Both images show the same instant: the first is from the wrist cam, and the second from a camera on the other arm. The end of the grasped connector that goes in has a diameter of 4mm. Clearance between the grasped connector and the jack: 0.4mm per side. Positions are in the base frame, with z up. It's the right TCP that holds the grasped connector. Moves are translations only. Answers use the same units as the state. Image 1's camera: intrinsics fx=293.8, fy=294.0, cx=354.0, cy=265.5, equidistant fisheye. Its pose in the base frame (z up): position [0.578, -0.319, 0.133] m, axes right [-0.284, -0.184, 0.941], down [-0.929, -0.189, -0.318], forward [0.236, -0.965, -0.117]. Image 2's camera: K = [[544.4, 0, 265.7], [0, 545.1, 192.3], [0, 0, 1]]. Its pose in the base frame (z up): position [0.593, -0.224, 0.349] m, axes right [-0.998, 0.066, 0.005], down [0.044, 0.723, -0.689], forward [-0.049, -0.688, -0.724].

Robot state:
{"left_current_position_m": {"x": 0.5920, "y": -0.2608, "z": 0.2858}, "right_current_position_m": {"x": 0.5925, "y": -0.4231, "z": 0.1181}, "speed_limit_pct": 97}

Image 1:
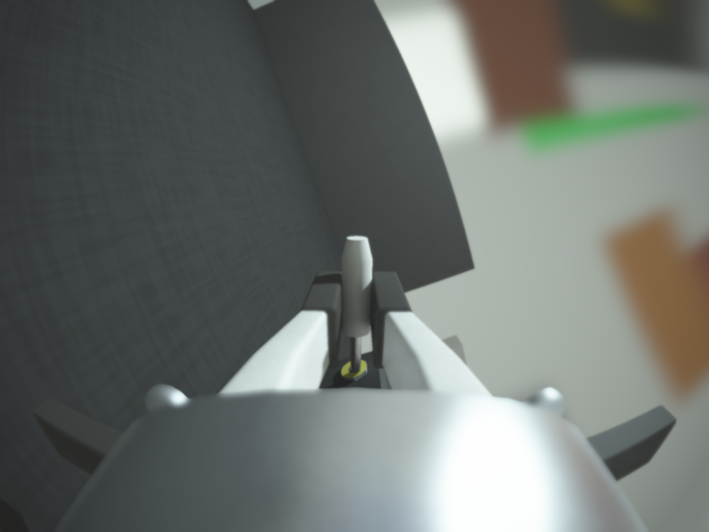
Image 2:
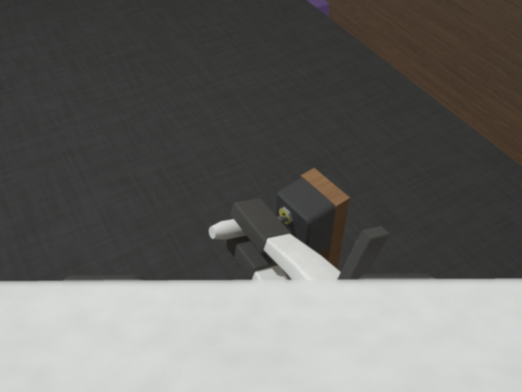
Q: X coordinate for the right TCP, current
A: 0.5925
